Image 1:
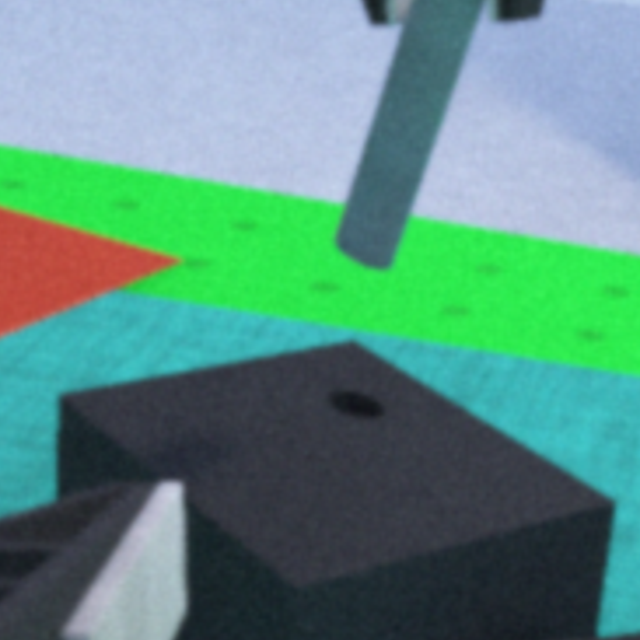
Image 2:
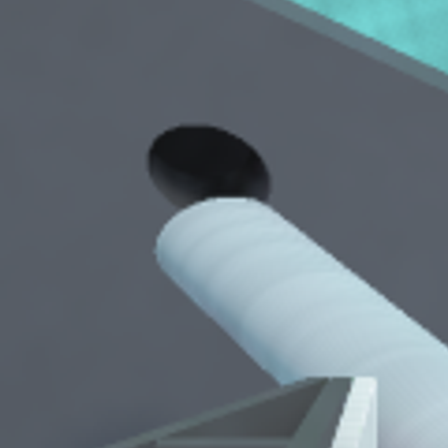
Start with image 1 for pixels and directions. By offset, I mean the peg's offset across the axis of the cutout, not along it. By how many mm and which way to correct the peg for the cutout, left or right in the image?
1 mm right
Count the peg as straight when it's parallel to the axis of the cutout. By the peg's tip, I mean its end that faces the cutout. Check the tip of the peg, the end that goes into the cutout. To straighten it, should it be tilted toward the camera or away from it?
Toward the camera
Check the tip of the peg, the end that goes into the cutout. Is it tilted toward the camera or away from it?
Away from it
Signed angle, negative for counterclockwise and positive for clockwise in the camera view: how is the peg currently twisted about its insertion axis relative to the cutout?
-25.9°
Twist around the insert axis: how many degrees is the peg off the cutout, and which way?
25.9°, counterclockwise
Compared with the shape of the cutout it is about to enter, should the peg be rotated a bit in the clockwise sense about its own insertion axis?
Yes
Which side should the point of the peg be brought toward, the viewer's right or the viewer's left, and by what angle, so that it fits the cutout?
The viewer's right, 11.7°
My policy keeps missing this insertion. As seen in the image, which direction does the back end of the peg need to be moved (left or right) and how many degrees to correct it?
Left, 11.7 degrees
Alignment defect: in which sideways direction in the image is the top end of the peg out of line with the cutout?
Right
